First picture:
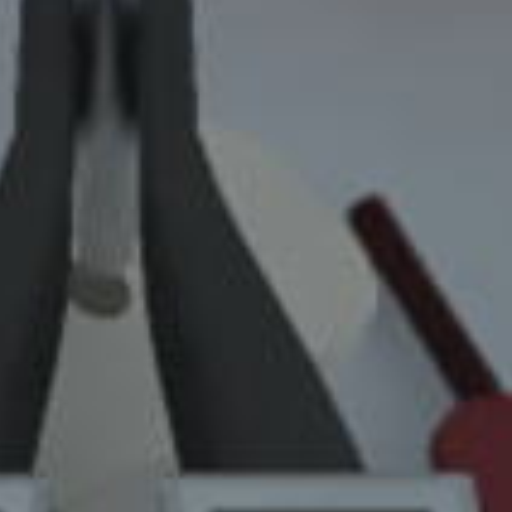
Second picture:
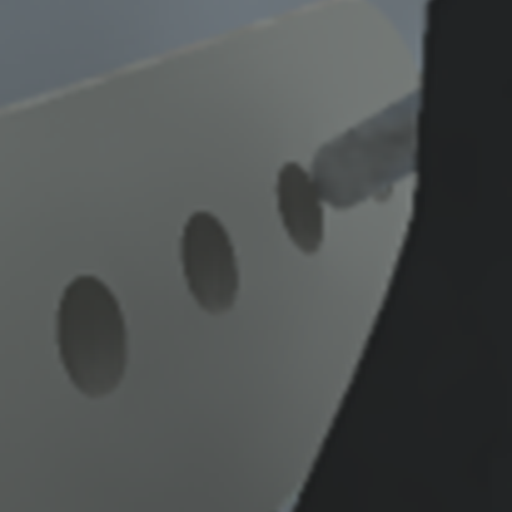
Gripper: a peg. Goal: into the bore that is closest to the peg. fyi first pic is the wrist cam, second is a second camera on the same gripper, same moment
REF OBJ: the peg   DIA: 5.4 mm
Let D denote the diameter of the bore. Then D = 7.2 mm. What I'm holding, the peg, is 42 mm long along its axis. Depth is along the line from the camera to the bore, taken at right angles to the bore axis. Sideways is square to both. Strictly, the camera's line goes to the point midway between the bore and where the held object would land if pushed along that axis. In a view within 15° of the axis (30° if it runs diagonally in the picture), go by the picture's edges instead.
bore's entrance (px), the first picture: [96, 287]
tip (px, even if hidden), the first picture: [106, 254]
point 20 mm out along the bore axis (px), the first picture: [174, 145]
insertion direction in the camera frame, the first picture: [-0.35, 0.74, 0.57]
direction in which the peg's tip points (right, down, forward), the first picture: [0.00, 0.70, 0.72]
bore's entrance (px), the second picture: [300, 207]
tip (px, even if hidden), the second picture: [334, 177]
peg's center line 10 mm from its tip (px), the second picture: [412, 132]
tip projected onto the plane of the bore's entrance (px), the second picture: [299, 191]
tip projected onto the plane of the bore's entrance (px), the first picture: [94, 277]
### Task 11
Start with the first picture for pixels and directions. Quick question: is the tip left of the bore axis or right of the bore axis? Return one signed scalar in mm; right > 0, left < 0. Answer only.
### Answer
-0.7
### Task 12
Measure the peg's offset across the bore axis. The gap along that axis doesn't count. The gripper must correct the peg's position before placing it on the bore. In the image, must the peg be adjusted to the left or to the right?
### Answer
To the right
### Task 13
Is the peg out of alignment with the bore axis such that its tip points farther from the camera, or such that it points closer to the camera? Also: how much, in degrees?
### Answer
16° farther
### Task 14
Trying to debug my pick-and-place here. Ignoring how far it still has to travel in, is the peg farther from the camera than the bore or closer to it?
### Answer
Farther
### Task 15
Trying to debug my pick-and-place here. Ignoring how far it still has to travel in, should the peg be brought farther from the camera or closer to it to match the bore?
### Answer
Closer
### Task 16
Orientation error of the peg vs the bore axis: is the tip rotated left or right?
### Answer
right
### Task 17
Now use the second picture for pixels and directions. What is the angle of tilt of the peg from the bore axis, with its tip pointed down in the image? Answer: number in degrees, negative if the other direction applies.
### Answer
5
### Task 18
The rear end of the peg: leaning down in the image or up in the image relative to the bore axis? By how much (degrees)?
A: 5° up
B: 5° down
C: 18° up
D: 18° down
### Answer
A
